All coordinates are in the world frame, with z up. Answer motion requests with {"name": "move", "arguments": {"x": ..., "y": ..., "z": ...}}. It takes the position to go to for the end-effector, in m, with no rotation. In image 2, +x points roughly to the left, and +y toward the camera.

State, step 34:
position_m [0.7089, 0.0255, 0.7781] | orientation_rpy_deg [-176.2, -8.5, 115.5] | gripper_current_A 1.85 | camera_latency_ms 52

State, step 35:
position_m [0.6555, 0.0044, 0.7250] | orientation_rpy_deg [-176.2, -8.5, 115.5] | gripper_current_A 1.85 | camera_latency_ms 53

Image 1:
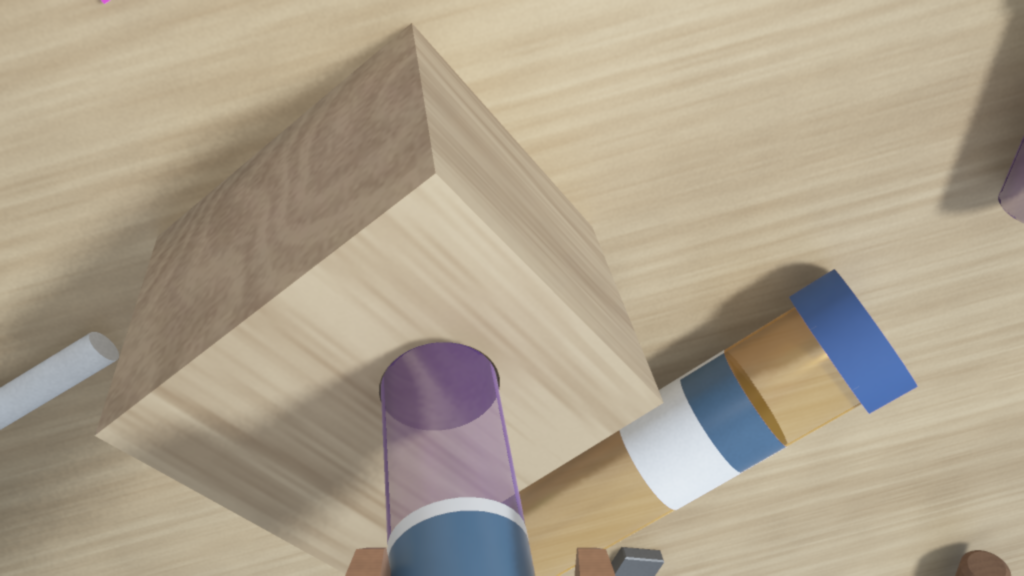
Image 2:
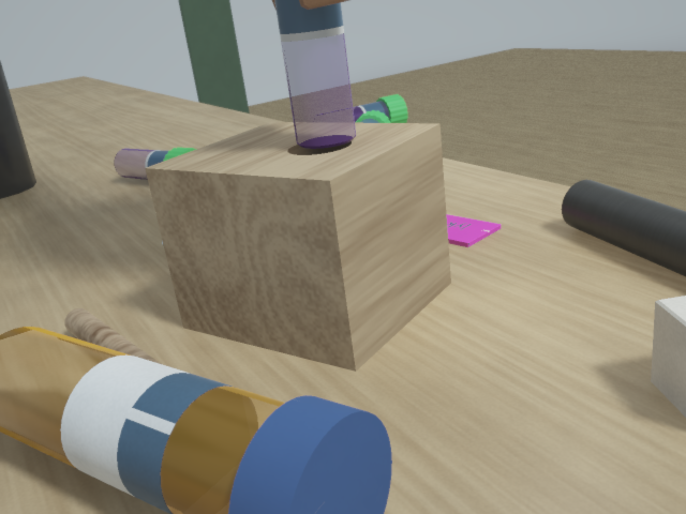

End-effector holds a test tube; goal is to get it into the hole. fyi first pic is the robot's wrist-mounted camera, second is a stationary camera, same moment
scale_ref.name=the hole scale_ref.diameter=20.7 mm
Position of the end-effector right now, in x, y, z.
[0.6555, 0.0044, 0.7250]

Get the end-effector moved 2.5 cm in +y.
{"name": "move", "arguments": {"x": 0.6555, "y": 0.0294, "z": 0.7250}}

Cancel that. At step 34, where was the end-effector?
[0.7089, 0.0255, 0.7781]
